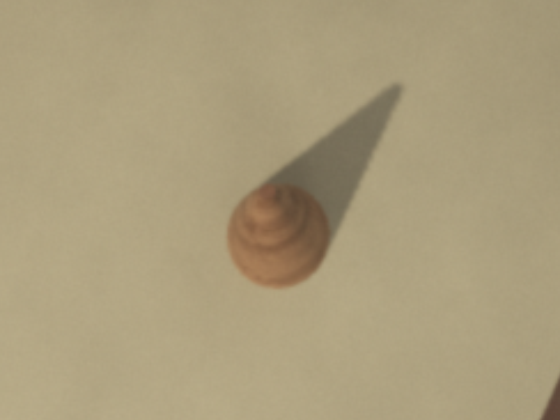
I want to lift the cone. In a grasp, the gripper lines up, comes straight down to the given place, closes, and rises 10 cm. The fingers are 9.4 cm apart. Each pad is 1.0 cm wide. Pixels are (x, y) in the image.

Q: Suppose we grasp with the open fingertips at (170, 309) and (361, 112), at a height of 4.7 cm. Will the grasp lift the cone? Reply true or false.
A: true
